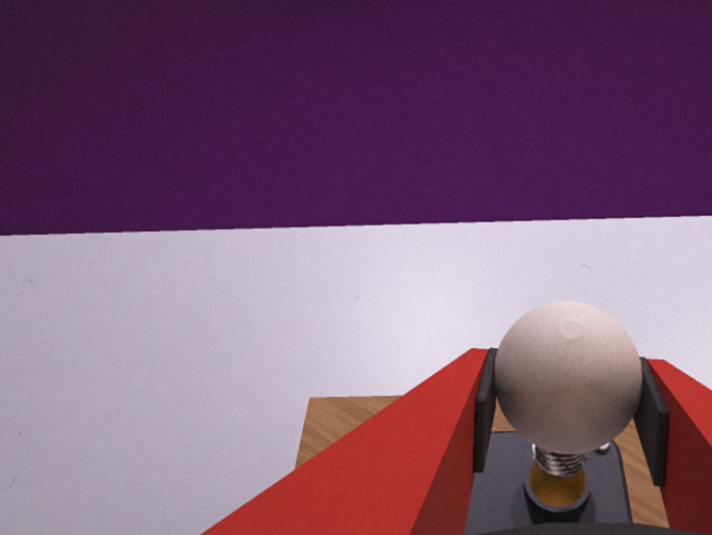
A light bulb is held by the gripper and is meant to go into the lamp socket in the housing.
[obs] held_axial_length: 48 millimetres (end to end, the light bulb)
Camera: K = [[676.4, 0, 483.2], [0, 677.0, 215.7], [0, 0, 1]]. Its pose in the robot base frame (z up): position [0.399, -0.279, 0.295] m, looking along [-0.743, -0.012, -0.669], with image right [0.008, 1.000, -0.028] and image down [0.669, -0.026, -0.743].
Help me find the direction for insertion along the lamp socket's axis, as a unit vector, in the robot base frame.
[0.00, 0.00, -1.00]
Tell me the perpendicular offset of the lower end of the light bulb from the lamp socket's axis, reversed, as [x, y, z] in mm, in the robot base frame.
[-0.2, 0.0, 0.0]
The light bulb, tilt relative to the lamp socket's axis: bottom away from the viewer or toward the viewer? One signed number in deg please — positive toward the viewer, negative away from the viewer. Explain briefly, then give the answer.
If it were straight, the light bulb would be seen about 29° from end-on
It's seen about 29° from end-on
Its tail end leans 29 - 29 = 0°
=> 0
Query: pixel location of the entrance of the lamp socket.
(557, 479)
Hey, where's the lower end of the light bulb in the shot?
(560, 452)
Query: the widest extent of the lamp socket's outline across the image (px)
57 px
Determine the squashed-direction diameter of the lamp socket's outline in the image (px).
52 px
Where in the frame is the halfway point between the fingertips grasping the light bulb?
(565, 382)
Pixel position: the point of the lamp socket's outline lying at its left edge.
(529, 475)
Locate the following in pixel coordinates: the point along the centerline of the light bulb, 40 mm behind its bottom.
(568, 354)
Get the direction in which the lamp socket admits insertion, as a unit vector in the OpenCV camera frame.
[0.03, 0.74, 0.67]
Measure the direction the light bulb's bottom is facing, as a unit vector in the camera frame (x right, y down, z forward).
[0.03, 0.74, 0.67]
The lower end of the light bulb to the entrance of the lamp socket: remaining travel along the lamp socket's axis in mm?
14.2 mm
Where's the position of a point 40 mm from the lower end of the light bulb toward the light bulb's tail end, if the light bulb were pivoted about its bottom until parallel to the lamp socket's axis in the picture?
(569, 354)
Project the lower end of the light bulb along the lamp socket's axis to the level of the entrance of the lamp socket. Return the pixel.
(557, 479)
